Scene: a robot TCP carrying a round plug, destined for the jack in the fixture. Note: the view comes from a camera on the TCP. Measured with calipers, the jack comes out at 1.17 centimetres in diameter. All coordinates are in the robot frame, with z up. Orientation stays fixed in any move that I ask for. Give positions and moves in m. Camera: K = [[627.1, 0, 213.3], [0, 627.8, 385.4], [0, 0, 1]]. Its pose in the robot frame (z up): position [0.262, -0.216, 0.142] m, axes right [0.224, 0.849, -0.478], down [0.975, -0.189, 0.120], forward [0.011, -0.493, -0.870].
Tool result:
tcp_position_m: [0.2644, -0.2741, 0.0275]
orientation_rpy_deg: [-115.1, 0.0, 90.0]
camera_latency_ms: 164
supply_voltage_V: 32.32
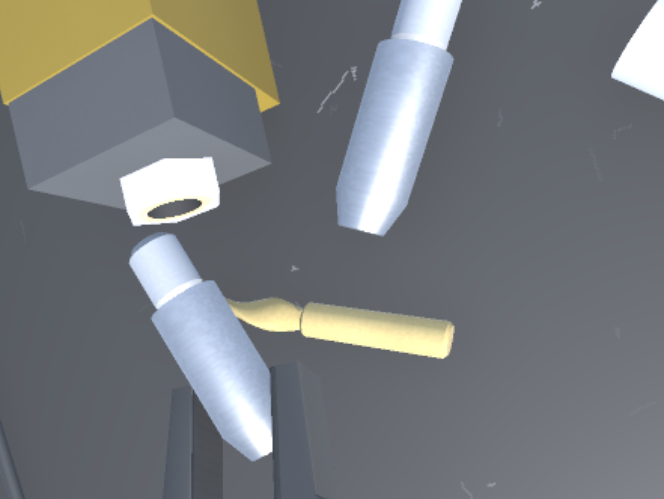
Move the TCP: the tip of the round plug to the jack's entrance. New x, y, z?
[0.2587, -0.2681, 0.0241]
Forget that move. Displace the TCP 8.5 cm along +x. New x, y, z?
[0.3494, -0.2741, 0.0275]
